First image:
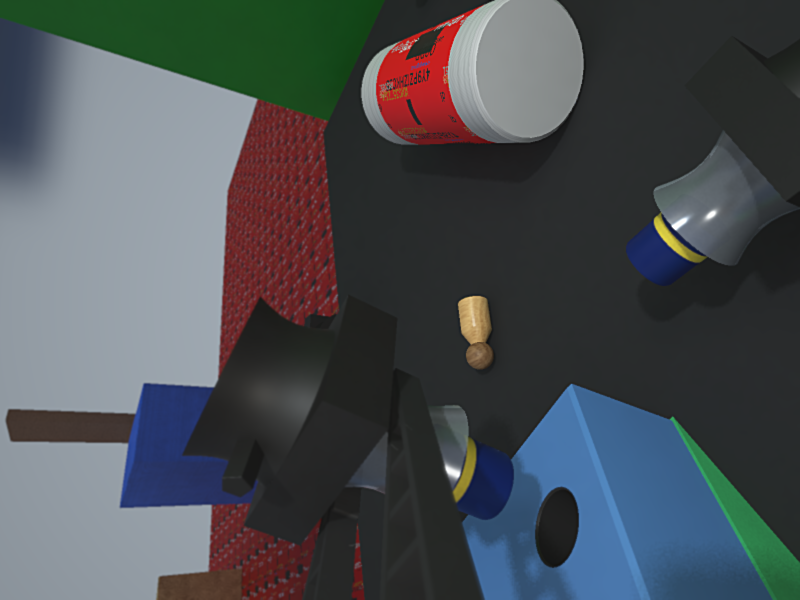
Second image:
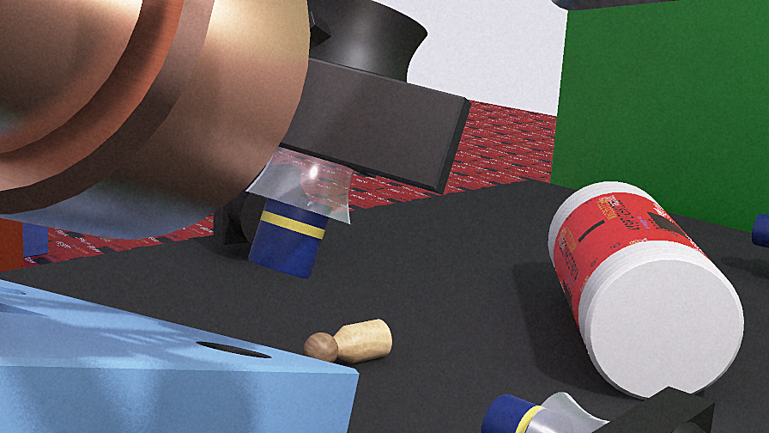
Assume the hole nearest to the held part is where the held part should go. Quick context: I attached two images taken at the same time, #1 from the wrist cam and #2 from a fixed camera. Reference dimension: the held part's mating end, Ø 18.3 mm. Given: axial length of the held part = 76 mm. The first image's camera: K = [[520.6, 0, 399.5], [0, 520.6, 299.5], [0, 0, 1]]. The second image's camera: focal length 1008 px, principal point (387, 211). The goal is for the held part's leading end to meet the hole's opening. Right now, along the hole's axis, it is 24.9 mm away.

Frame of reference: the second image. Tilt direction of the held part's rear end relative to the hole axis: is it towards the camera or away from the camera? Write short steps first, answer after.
Tip at (278, 269)
50 mm back along its center line: (332, 101)
If it were straight, that would be at (316, 98)
The difference has a component of 1.7 px towards the camera
At about 0.61 px/mm, that's 1.7 / 0.61 = 2.8 mm
Its rear end leans asin(2.8 / 50) = 3° that way, so its tip points away from the camera
Final answer: towards

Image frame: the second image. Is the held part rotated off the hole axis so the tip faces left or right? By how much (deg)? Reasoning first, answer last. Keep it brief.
Tip at (278, 269)
50 mm back along its center line: (332, 101)
If it were straight, that would be at (316, 98)
The difference has a component of 16.4 px right
At about 3.53 px/mm, that's 16.4 / 3.53 = 4.6 mm
Its rear end leans asin(4.6 / 50) = 5° that way, so its tip points left
Final answer: 5° left

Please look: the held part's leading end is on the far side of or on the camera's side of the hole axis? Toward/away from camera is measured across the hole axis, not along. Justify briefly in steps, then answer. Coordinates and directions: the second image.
The second image: tip at (278, 269), hole at (233, 349)
The first image: tip at (494, 486), hole at (555, 525)
Let g be the gap along the axis, d the offset away from the second image's camera, and s the offset to the right in the second image
s ≈ 7.3 mm
In the second image it looks 24.3 mm out along the axis: 1.0 g + 0.08 d = 24.3
In the first image it looks 16.9 mm out along the axis: 0.85 g + 0.5 d - 0.17 s = 16.9
Solving: g = 24.8 mm, d = -5.8 mm
Final answer: camera's side
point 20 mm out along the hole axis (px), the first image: (493, 506)
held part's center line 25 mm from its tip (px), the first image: (413, 452)
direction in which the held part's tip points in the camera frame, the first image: [0.88, 0.43, 0.22]
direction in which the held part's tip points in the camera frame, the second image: [-0.30, 0.95, -0.03]
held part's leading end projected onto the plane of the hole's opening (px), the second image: (259, 356)
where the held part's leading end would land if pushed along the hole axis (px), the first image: (575, 511)

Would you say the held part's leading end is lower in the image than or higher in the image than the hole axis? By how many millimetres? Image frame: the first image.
5.1 mm higher
